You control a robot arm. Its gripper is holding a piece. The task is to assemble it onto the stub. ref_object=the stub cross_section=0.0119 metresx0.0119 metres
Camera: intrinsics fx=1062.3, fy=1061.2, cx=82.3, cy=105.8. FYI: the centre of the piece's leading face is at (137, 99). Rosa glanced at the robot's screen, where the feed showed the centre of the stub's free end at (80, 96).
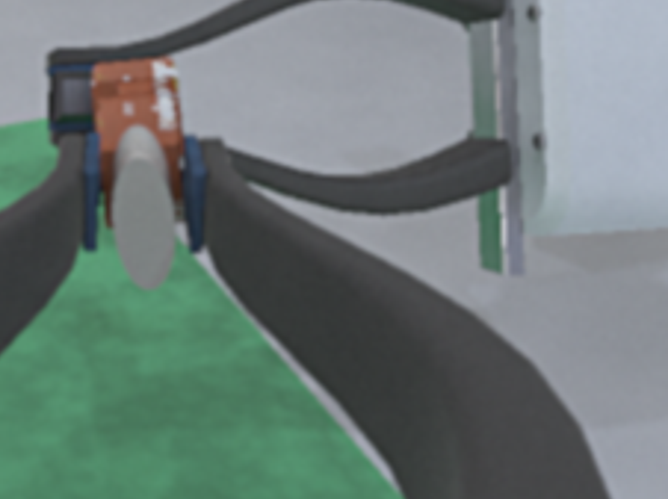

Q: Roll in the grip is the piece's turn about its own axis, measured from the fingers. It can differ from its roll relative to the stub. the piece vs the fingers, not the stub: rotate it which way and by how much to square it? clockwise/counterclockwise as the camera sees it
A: clockwise, 6°
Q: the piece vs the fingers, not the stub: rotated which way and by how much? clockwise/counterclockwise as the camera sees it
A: counterclockwise, 6°
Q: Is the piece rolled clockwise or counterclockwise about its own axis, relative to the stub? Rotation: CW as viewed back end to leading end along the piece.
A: Counterclockwise
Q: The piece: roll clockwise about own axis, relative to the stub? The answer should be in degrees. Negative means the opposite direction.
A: -7
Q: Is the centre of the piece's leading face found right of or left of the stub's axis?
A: Right
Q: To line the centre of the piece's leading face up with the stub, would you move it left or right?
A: Left
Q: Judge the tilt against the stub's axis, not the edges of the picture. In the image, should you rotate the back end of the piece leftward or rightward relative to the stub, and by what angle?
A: Rightward, 4°
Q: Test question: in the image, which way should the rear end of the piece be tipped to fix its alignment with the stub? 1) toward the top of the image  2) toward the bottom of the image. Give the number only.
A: 1
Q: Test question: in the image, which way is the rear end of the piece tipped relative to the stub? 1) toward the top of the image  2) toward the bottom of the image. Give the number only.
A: 2
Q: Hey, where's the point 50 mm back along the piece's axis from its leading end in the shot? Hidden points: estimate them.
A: (140, 167)
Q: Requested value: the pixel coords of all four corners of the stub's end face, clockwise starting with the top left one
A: (63, 79), (98, 79), (97, 114), (62, 114)
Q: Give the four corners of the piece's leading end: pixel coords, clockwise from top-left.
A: (93, 64), (173, 56), (180, 134), (101, 141)
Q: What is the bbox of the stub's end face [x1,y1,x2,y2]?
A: [62, 79, 98, 114]
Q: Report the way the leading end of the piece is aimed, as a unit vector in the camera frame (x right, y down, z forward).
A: [0.04, -0.25, 0.97]
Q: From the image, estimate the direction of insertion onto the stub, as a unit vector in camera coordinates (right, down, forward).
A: [-0.04, 0.00, 1.00]
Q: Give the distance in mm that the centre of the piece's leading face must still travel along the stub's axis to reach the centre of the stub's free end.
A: Unclear from nearly end-on: about 0 to 14 mm. A look from the side would help.
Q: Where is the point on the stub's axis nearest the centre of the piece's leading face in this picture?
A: (81, 96)
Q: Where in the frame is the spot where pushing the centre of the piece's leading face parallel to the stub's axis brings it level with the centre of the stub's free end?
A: (135, 99)
